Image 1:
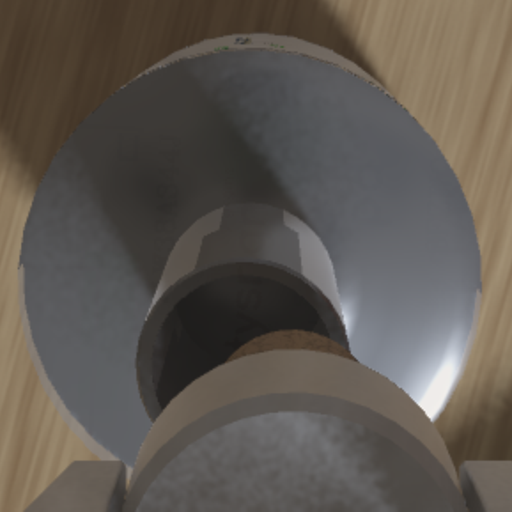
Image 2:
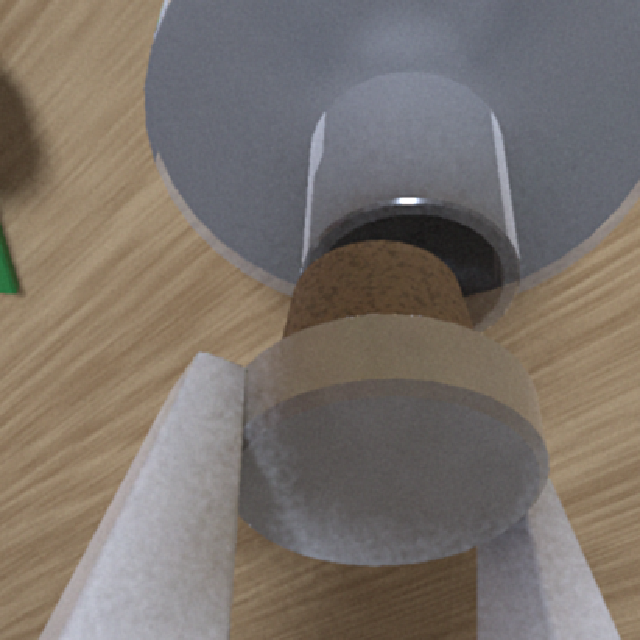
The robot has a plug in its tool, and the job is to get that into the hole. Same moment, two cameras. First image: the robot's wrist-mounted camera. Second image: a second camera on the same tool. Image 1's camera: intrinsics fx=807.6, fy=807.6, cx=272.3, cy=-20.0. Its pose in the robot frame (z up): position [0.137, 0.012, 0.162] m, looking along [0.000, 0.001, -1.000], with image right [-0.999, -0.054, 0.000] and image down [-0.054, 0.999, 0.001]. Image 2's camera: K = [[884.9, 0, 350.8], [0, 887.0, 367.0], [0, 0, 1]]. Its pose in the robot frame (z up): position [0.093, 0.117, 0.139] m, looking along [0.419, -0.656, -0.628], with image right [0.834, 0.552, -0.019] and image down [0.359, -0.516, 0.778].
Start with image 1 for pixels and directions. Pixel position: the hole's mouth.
(243, 367)
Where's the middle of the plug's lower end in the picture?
(292, 411)
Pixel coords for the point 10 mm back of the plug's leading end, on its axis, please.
(293, 470)
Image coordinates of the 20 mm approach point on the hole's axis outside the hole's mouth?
(235, 469)
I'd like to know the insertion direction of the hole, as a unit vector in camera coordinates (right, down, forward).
[0.00, 0.00, 1.00]
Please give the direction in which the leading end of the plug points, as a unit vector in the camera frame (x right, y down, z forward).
[0.02, -0.04, 1.00]
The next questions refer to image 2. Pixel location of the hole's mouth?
(410, 285)
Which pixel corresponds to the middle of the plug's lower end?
(376, 304)
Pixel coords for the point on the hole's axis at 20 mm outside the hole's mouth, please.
(414, 425)
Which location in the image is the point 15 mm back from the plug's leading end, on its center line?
(381, 414)
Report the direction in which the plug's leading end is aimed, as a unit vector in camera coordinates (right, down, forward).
[-0.01, -0.76, 0.65]
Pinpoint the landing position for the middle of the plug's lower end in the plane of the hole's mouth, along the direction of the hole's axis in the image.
(376, 259)
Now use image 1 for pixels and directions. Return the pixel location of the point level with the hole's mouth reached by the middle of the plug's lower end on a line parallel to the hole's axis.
(290, 379)
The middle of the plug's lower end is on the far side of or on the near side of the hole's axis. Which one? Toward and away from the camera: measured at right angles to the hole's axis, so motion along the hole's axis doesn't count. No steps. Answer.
Far side
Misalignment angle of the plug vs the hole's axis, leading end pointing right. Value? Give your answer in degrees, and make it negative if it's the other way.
0.9
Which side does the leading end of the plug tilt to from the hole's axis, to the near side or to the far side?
Near side
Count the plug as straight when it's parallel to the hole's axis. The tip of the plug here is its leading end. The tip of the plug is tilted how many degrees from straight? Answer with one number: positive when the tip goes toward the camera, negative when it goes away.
+2.2°
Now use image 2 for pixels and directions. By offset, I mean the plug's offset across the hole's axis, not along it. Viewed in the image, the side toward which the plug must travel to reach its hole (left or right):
Right
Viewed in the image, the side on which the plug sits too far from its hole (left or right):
Left
